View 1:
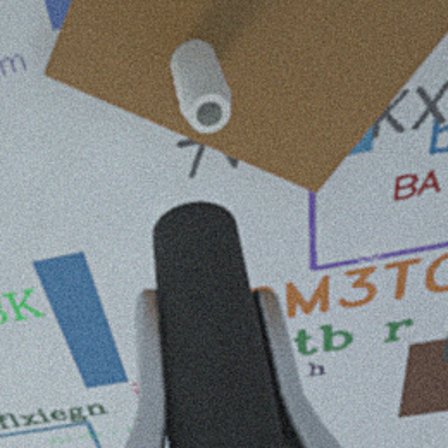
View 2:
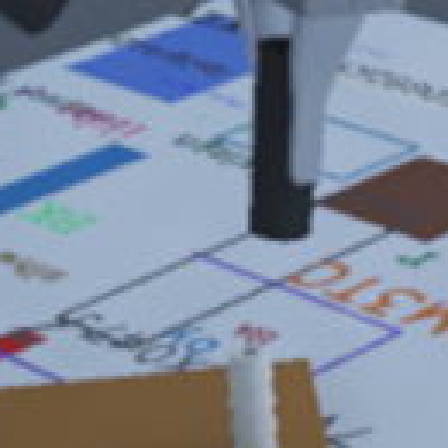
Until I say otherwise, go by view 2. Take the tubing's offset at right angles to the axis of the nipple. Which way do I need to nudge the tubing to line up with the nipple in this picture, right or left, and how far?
Left, 8.8 mm

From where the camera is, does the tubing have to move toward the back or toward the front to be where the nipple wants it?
back

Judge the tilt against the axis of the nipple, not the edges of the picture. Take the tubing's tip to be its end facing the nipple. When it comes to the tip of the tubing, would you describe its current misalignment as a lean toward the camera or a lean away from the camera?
Toward

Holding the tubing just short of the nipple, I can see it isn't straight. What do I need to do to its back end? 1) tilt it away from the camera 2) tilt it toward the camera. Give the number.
2

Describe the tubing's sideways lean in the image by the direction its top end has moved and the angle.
Right, 7°

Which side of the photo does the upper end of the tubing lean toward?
The right.

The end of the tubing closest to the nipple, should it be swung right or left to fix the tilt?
It should be swung right.
